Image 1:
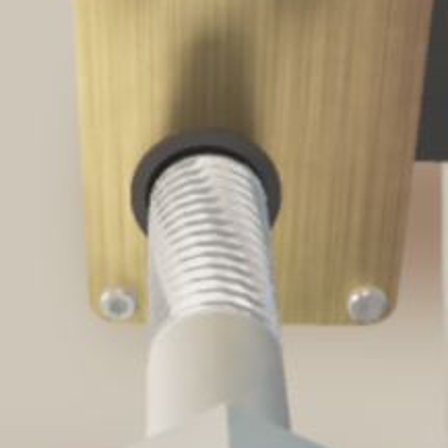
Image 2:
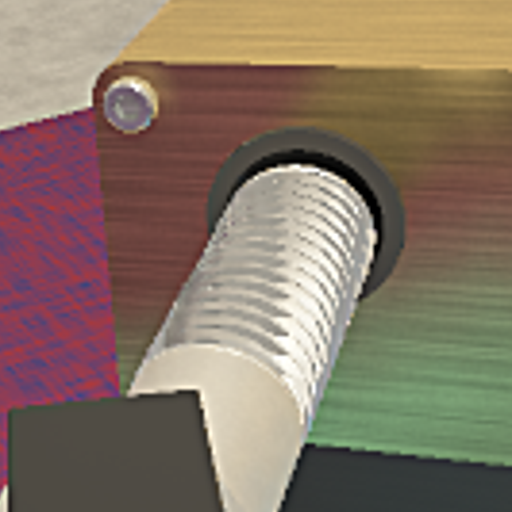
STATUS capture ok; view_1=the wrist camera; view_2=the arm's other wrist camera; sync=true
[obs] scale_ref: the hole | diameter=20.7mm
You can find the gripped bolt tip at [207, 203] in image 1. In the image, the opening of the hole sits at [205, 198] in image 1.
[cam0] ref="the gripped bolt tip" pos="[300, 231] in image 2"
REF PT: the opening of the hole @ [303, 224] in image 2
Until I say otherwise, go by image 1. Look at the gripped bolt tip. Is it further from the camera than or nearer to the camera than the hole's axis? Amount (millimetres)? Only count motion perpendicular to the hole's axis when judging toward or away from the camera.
0.0 mm
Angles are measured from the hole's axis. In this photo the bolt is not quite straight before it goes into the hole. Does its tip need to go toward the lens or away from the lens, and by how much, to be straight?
Toward the lens, 2°
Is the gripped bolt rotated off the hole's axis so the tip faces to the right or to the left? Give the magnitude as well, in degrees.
1 degree left
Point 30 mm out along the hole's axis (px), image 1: [206, 305]
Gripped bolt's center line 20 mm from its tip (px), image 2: [265, 308]
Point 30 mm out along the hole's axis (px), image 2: [239, 336]
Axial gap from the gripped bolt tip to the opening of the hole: 1.6 mm
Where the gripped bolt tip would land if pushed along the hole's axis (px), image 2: [303, 226]
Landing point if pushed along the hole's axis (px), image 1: [207, 198]
